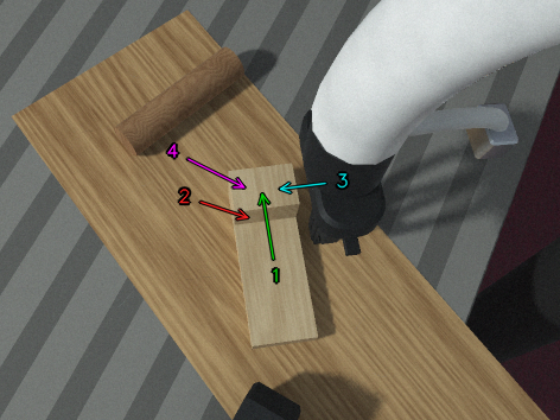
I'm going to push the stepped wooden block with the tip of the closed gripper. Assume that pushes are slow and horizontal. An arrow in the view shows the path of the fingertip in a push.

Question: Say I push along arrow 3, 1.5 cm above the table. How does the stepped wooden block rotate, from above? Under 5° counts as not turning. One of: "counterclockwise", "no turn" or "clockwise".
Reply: counterclockwise
